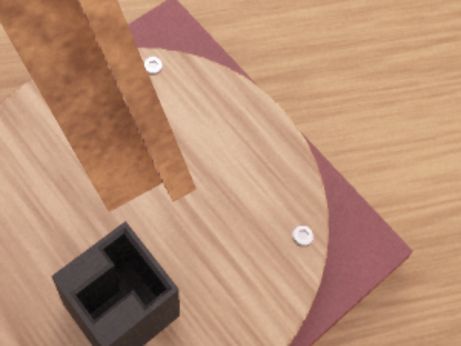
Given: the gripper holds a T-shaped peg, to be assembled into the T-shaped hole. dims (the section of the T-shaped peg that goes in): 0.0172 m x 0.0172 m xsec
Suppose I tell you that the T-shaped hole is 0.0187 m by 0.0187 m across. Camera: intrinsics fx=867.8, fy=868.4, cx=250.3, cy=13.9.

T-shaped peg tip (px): [141, 179]
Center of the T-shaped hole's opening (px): [115, 282]
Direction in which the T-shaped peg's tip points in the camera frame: [0.18, 0.68, 0.71]
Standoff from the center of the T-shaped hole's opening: 57 mm
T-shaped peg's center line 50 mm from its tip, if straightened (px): [128, 52]
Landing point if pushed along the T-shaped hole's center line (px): [150, 266]

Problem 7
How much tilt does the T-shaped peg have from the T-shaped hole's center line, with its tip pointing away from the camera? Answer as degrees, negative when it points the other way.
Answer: -13

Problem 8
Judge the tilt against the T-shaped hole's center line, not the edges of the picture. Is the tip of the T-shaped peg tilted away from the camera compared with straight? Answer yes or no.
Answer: no

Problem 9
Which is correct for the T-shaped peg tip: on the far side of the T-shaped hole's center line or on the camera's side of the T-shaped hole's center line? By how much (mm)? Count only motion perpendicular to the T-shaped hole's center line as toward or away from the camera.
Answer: Far side, 2 mm

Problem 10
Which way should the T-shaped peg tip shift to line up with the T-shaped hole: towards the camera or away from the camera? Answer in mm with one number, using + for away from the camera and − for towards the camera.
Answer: -2

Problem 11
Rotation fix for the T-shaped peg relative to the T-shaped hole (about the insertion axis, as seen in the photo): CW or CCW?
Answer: CCW

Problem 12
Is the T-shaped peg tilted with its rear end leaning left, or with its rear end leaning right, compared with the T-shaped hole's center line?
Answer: Left

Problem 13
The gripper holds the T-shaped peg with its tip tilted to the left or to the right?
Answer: The tip is tilted to the right.
